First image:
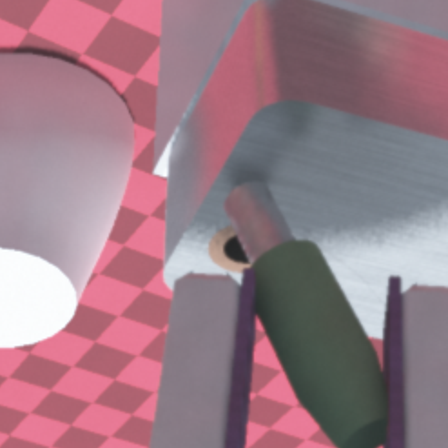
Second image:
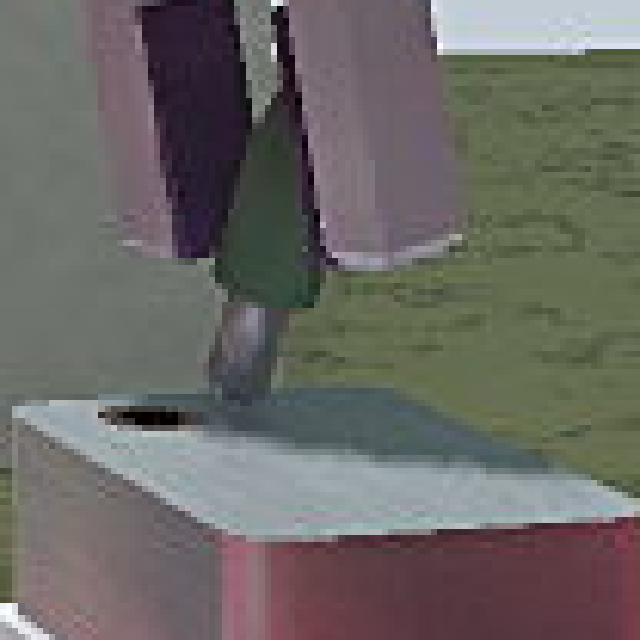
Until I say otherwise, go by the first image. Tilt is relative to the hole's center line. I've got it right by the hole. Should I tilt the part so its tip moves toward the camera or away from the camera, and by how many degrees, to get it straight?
Tip away from the camera, 1.7°

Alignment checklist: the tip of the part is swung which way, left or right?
left

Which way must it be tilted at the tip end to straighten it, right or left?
right

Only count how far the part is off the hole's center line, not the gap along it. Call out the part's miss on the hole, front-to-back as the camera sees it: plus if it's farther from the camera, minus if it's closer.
-10.7 mm
